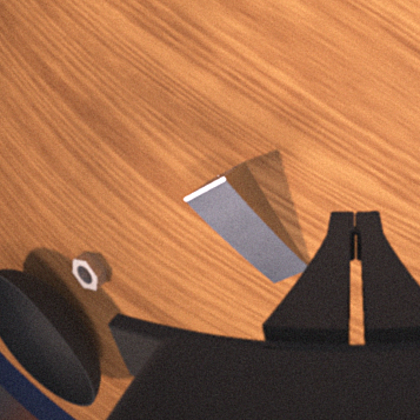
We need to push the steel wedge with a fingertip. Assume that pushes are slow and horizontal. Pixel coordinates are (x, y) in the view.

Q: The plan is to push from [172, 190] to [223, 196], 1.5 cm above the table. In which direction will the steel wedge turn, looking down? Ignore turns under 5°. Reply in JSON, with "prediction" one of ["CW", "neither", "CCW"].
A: {"prediction": "CW"}

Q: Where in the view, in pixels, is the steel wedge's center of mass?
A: [244, 217]

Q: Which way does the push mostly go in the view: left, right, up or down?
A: right
